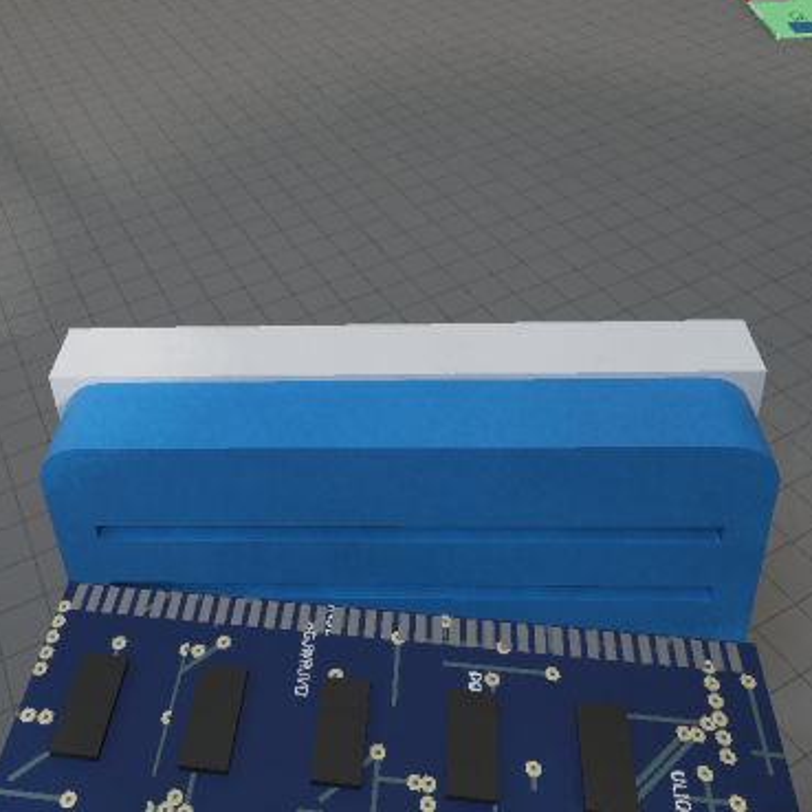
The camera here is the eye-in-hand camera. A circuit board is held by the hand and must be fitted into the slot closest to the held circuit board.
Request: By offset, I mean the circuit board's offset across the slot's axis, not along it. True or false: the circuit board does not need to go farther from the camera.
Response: False

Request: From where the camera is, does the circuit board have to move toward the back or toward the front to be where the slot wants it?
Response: back

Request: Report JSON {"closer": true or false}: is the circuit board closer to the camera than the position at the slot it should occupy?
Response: {"closer": true}

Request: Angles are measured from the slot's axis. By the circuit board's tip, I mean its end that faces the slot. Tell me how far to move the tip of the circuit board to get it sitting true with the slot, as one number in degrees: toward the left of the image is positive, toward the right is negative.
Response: 3°

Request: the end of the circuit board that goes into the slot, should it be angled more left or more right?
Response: left

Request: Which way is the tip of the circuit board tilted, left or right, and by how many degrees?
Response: Right, 3 degrees

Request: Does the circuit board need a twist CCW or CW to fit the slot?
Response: It needs a 3° twist CCW.

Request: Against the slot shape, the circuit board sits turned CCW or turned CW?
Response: CW
